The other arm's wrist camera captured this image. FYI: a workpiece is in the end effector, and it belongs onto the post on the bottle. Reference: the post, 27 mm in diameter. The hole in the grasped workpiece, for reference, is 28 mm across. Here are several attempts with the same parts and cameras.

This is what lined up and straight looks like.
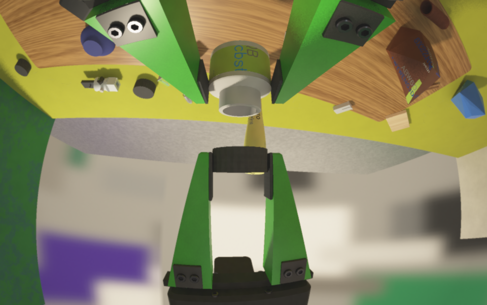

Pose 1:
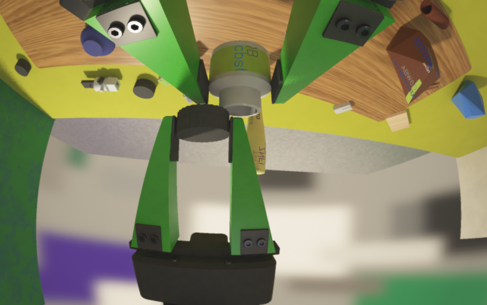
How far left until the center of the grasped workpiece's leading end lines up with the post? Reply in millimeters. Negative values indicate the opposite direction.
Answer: -23

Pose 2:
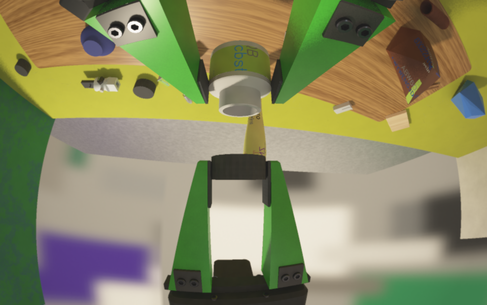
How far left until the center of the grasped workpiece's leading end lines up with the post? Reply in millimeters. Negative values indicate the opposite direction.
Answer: -1

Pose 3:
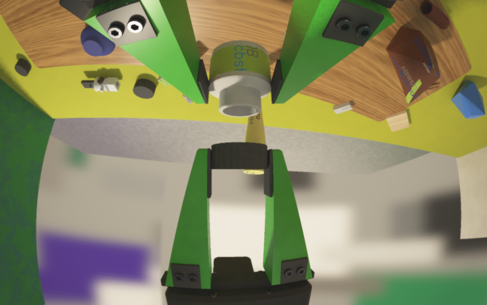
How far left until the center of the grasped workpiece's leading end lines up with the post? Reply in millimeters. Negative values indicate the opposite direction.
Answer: 0

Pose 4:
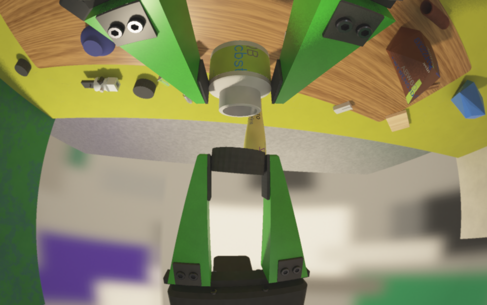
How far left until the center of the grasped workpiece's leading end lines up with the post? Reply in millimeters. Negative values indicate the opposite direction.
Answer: -1

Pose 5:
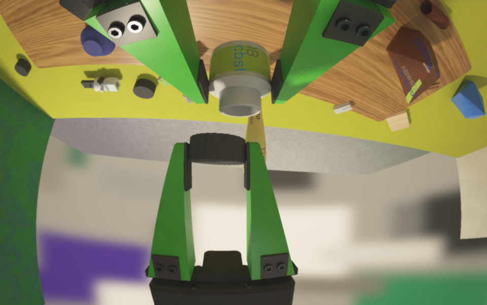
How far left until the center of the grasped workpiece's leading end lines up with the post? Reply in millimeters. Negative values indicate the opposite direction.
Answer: -14

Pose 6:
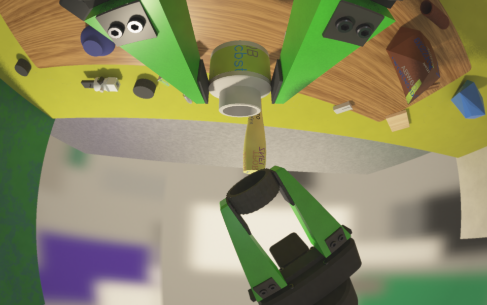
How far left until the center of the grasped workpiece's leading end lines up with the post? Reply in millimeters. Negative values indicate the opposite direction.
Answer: +5

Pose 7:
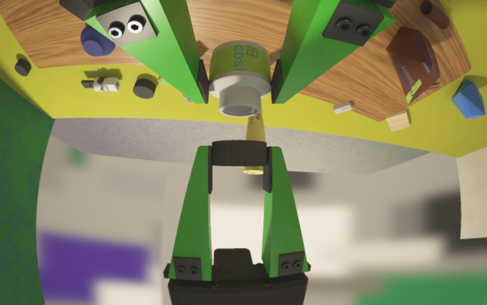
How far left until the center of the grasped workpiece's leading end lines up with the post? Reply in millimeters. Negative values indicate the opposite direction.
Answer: 0
